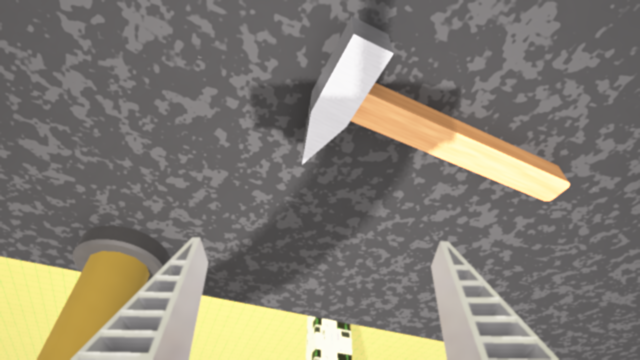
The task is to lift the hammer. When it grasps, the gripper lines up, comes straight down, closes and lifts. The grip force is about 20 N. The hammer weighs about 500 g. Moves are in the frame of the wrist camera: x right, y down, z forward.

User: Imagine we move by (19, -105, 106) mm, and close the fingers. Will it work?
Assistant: Yes.
